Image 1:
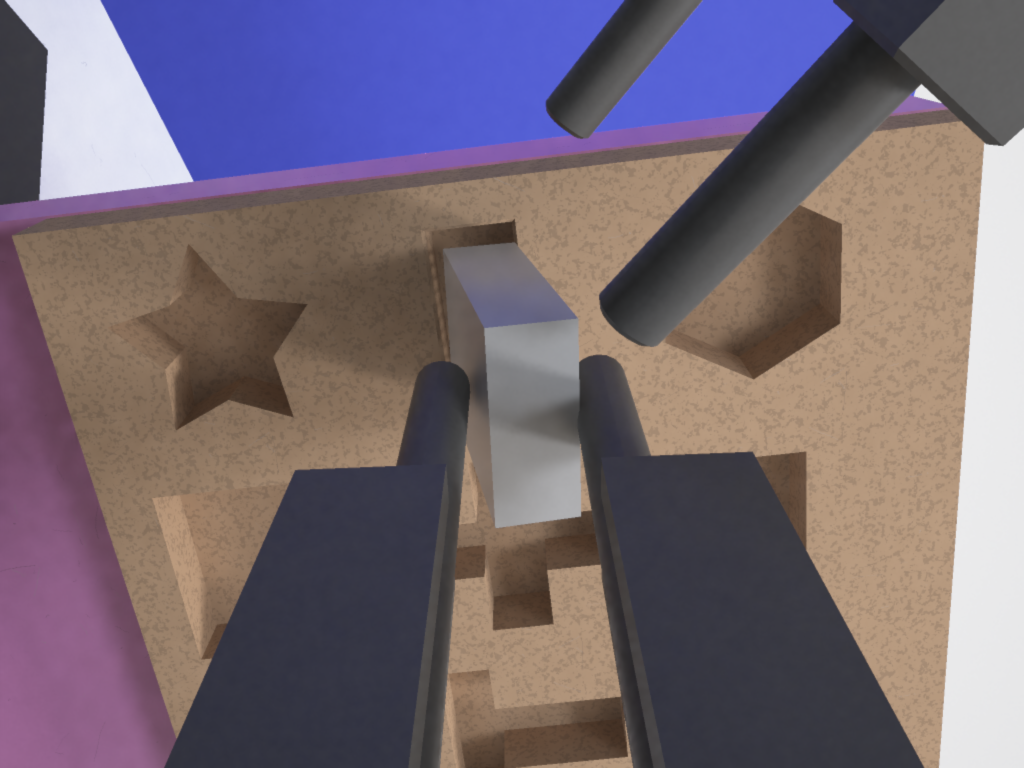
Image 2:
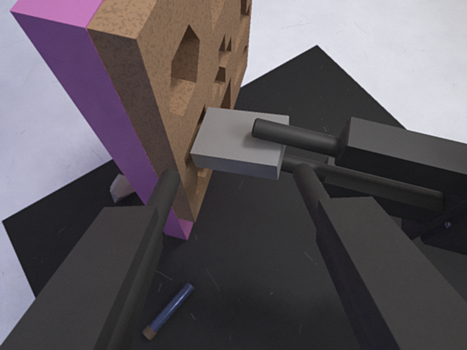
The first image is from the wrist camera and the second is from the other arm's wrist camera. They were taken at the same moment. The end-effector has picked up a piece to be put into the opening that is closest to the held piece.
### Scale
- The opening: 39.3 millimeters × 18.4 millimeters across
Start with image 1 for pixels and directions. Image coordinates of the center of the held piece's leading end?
(483, 328)
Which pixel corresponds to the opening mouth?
(480, 316)
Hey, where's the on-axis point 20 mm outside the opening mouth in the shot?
(477, 348)
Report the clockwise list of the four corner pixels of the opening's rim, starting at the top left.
(424, 232), (511, 222), (532, 394), (451, 403)
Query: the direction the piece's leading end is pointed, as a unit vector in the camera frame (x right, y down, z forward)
[-0.19, -0.37, 0.91]
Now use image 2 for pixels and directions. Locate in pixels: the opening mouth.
(196, 137)
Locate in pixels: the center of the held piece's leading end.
(202, 136)
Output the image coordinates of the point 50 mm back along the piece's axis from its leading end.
(280, 147)
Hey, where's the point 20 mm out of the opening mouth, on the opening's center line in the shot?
(226, 145)
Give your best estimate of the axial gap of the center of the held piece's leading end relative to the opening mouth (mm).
3 mm
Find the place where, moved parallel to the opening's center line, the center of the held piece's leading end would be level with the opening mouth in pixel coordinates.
(197, 135)
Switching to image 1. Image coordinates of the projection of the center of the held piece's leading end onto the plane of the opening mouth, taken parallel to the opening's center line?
(483, 322)
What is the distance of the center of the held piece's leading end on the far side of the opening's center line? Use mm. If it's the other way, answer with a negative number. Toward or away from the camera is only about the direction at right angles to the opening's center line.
1
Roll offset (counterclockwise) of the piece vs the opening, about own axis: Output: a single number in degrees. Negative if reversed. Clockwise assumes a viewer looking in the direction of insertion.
-4
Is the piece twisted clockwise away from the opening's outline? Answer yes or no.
Yes
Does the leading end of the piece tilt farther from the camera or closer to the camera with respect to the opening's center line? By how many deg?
Farther, 1°
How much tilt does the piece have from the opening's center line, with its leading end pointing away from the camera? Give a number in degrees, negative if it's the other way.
1
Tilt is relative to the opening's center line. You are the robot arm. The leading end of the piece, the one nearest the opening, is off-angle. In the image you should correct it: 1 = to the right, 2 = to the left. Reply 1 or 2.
1
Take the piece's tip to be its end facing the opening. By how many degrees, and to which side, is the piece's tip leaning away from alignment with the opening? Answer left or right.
11 degrees, left
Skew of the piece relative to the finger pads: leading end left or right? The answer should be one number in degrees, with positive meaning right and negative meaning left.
-11
